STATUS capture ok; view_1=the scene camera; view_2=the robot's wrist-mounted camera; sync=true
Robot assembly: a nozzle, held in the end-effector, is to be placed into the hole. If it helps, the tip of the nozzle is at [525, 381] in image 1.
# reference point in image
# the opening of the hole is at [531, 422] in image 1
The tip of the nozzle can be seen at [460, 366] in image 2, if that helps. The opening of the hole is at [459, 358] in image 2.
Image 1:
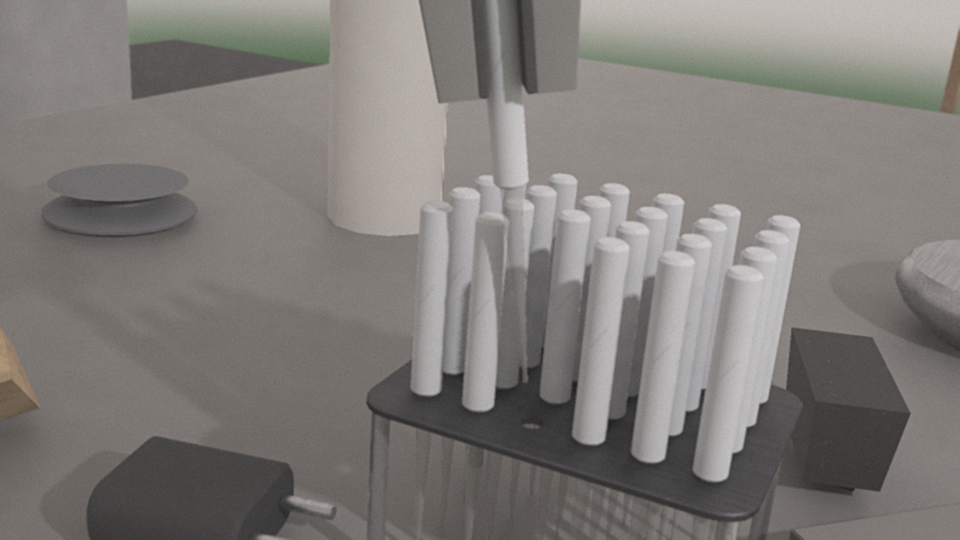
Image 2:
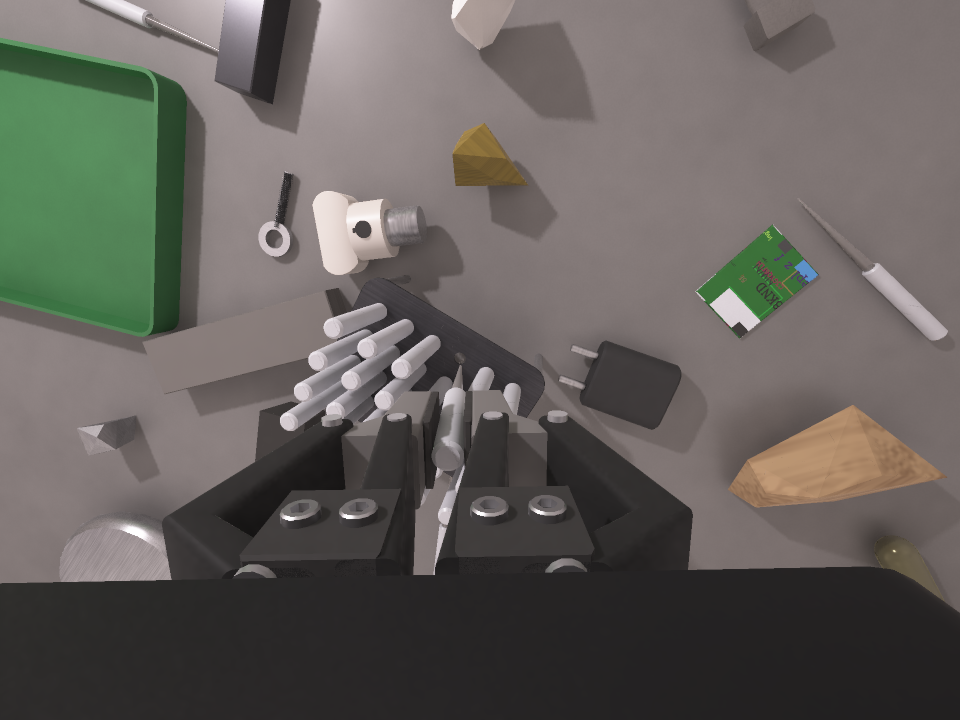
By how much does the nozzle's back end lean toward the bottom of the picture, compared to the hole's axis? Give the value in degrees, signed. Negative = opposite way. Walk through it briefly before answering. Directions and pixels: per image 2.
Leading end at [460, 366]
50 mm back along its center line: [456, 396]
If it were straight, that would be at [435, 400]
The difference has a component of 4.6 px toward the top of the picture
At about 2.63 px/mm, that's 4.6 / 2.63 = 1.7 mm
Its back end leans asin(1.7 / 50) = 2° that way, so its leading end points toward the bottom of the picture
Answer: -2

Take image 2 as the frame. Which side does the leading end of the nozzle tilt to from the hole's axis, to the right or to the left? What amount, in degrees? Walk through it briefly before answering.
Leading end at [460, 366]
50 mm back along its center line: [456, 396]
If it were straight, that would be at [435, 400]
The difference has a component of 20.7 px to the right
At about 2.71 px/mm, that's 20.7 / 2.71 = 7.6 mm
Its back end leans asin(7.6 / 50) = 9° that way, so its leading end points to the left
Answer: left, 9°
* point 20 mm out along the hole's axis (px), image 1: [538, 350]
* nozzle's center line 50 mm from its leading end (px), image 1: [511, 191]
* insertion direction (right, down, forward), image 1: [-0.07, 0.93, 0.35]
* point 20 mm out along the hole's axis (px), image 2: [451, 369]
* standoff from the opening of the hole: 11.0 mm
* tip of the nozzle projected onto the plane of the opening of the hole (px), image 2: [464, 360]
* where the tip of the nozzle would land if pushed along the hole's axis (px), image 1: [521, 420]
